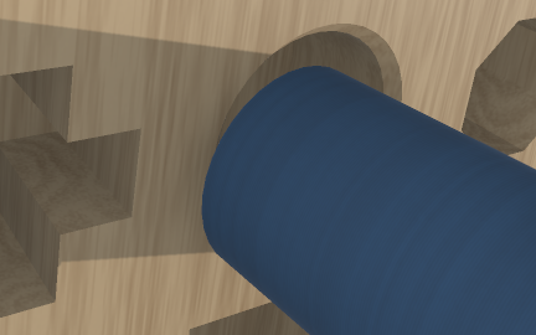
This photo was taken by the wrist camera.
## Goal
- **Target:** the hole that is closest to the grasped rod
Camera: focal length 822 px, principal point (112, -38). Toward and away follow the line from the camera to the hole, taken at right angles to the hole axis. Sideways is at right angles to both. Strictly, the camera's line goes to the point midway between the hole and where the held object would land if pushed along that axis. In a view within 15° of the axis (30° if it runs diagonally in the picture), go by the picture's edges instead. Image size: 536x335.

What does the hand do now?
Tilt the grasped rod's back end 4° toward the bottom of the picture and 3° toward the viewer, pivoting on its tip. Move the grasped rod 6 mm toward the top of the picture and 4 mm away from the viewer. Then slide it straight in.
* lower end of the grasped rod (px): (288, 168)
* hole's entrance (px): (313, 134)
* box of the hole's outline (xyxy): [224, 36, 392, 227]
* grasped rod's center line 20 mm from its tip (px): (401, 243)
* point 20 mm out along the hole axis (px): (414, 208)
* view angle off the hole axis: 52°
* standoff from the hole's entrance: 4 mm
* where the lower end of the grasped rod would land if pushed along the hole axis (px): (273, 156)
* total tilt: 5°
